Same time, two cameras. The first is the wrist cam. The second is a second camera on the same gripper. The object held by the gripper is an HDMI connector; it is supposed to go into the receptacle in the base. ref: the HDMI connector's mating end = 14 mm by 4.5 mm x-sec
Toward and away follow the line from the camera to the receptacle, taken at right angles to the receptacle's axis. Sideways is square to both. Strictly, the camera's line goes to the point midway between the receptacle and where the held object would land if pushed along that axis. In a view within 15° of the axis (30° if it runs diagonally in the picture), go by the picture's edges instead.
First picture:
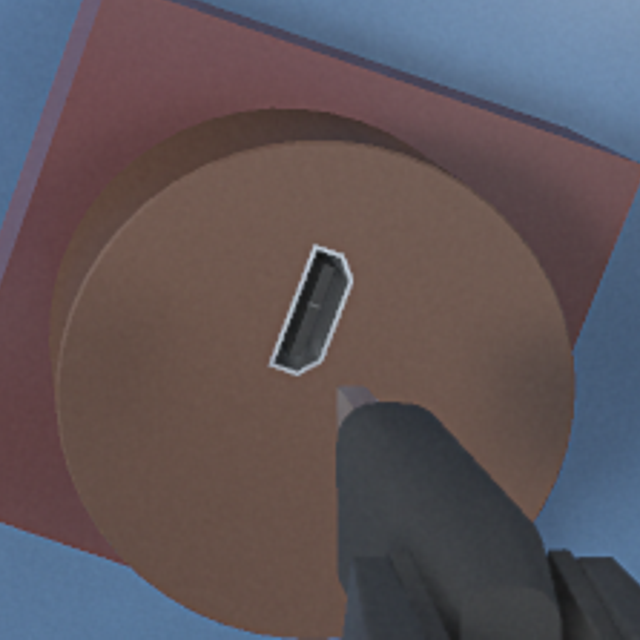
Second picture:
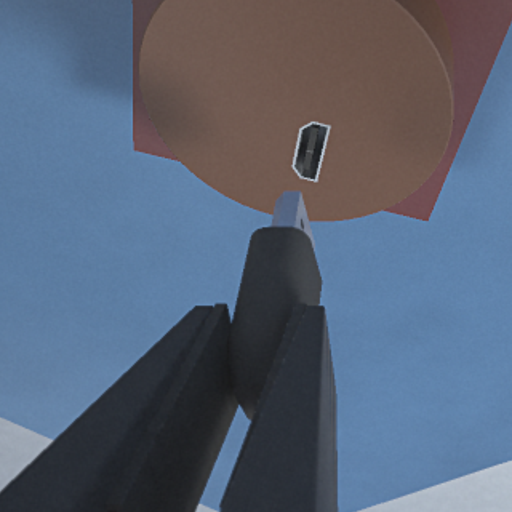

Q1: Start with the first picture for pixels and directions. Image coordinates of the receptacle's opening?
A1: [314, 313]
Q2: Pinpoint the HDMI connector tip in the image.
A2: [360, 460]
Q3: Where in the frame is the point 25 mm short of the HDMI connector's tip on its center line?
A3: [455, 599]
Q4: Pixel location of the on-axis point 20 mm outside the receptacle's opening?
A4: [368, 390]
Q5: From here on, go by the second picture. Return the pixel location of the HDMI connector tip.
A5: [295, 218]
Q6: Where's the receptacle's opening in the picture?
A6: [309, 151]
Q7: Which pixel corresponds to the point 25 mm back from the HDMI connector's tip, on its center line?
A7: [274, 342]
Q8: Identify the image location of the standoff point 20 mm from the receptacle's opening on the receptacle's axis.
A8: [292, 217]
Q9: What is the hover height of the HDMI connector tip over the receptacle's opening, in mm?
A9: 25.0 mm
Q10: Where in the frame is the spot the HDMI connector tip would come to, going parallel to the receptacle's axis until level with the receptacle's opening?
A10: [316, 133]
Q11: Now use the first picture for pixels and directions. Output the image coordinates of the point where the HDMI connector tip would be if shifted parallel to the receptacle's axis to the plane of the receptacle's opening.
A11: [295, 350]
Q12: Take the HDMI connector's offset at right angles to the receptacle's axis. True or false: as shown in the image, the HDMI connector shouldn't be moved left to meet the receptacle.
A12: True
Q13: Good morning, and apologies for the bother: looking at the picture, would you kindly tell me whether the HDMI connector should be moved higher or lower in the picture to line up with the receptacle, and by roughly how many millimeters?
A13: Higher, by 4.5 mm
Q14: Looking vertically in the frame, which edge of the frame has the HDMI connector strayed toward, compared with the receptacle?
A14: The bottom edge
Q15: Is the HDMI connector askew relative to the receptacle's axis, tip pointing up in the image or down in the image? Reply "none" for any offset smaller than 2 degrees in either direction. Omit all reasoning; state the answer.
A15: Down
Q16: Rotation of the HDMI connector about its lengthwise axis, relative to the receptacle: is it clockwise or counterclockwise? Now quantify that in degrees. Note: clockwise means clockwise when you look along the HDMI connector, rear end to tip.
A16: Counterclockwise, 19 degrees
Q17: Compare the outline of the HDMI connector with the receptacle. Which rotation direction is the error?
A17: Counterclockwise
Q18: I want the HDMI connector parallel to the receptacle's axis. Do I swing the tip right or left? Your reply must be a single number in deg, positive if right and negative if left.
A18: -1
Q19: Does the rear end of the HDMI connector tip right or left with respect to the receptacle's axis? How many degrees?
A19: Left, 1 degree
